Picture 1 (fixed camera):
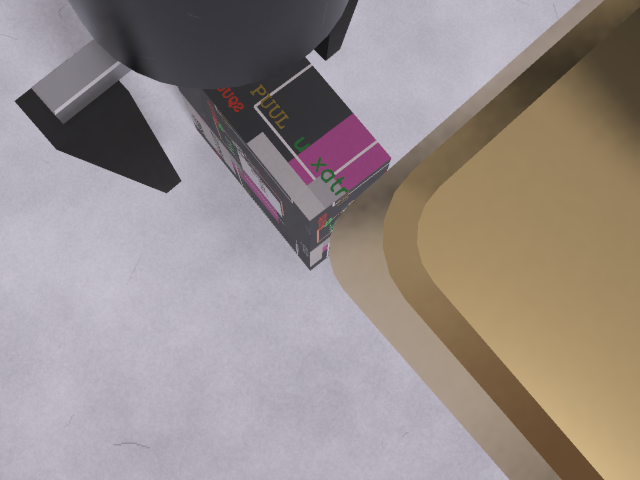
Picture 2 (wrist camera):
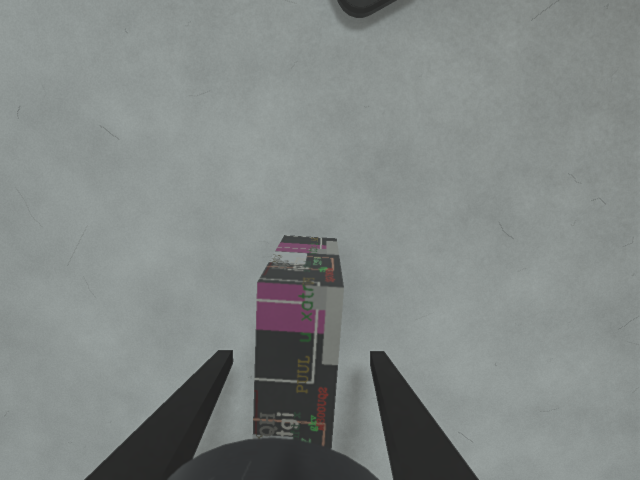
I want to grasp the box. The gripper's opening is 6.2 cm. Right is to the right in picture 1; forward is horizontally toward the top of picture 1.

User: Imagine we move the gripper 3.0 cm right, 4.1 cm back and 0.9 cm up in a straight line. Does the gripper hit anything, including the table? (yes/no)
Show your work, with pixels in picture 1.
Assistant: Path of the gripper's tip: (248, 113) to (341, 229)
Height above the table: 3.1 cm to 4.0 cm
Nothing is in the way.
Answer: no
